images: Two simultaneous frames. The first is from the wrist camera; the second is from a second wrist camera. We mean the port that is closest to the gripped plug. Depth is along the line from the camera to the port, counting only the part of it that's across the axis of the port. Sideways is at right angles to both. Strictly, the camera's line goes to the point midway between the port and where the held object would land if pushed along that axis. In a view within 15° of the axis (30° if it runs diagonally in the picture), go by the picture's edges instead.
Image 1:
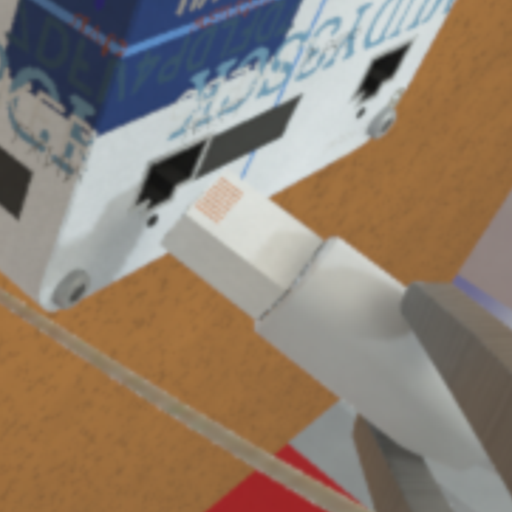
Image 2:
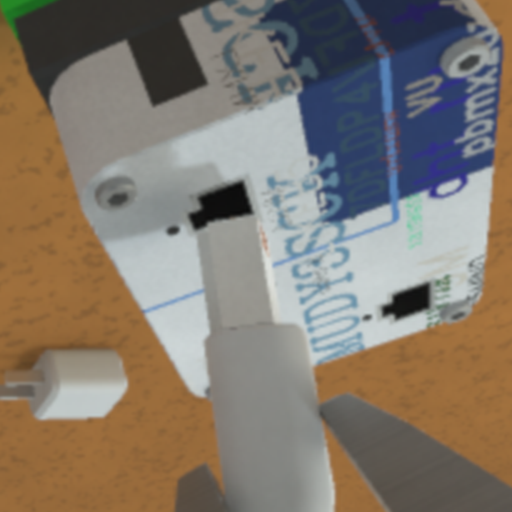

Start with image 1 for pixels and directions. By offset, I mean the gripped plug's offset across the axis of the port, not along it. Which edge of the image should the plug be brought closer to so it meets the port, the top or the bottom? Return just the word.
top
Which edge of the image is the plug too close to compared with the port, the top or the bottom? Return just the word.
bottom
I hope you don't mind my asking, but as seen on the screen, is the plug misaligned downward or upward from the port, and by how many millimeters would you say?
Downward, 1.9 mm
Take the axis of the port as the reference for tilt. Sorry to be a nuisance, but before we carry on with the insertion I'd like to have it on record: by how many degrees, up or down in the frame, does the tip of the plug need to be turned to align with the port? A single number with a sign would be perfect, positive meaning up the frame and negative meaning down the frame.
-2°
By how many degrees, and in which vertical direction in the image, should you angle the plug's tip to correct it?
2° down
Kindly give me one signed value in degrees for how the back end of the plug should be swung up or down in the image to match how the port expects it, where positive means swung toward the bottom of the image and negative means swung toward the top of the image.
-2°
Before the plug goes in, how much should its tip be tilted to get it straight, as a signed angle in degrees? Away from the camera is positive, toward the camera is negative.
+18°
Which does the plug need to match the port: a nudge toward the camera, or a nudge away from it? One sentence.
It needs a nudge away from the camera.
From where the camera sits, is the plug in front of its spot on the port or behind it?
in front
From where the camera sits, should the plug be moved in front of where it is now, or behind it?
behind
